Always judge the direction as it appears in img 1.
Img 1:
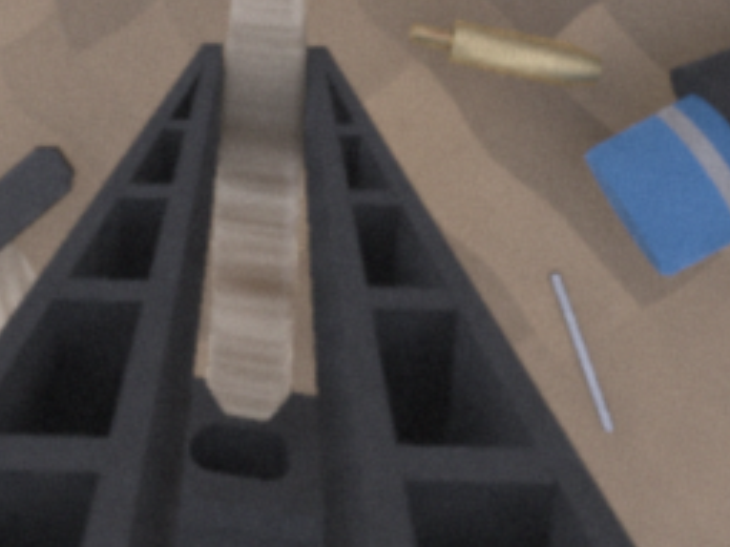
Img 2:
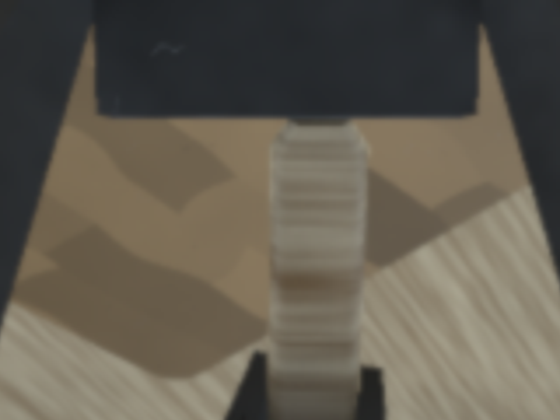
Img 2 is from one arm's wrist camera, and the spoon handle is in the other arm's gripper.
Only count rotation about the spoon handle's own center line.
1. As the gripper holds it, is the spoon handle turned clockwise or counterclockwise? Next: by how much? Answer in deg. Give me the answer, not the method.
9° clockwise

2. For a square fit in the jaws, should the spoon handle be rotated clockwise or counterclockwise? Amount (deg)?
9° counterclockwise
